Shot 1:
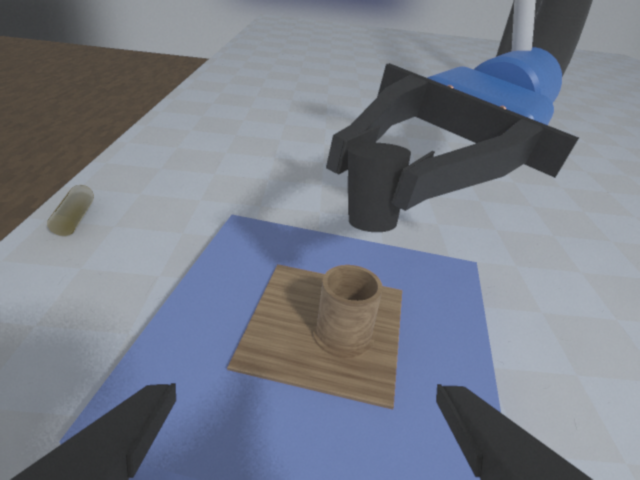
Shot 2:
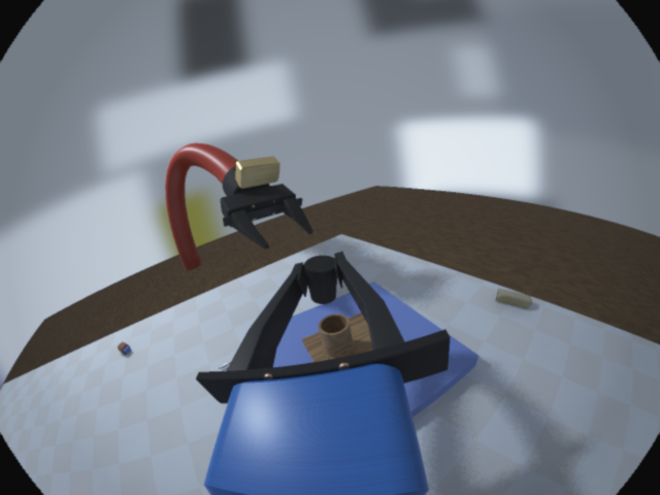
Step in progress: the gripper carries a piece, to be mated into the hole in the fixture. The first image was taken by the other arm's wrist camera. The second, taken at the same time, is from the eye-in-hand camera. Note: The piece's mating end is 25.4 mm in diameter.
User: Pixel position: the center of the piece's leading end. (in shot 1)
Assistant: [372, 221]
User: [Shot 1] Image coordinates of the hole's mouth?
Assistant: [352, 283]
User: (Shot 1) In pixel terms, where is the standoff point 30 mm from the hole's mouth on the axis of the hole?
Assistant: [361, 234]
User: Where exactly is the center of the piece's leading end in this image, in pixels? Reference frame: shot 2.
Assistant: [323, 296]
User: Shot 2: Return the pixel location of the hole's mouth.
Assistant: [333, 323]
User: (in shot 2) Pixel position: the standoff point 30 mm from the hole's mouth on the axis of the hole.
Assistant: [328, 299]
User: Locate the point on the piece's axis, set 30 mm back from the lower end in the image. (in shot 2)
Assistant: [321, 267]
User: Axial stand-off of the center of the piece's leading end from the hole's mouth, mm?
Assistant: 37.0 mm
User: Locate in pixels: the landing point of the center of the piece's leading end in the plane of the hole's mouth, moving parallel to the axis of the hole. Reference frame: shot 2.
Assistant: [330, 326]
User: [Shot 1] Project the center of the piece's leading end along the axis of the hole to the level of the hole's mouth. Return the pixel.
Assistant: [360, 282]
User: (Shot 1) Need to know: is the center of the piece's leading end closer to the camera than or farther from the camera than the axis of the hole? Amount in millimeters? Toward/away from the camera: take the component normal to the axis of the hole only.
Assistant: farther, 1.8 mm
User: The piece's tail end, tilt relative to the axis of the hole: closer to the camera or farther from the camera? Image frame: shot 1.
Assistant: farther
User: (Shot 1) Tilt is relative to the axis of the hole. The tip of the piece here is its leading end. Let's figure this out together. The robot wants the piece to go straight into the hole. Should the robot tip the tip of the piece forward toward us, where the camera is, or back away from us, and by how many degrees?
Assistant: Back away from us, 7 degrees.
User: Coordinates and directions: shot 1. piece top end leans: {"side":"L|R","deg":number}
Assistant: {"side":"L","deg":5}
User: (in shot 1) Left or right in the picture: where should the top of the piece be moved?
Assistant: Right
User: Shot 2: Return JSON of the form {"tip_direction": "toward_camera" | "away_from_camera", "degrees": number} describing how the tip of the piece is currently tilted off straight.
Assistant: {"tip_direction": "away_from_camera", "degrees": 5}
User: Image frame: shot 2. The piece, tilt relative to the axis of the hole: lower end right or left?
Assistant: left
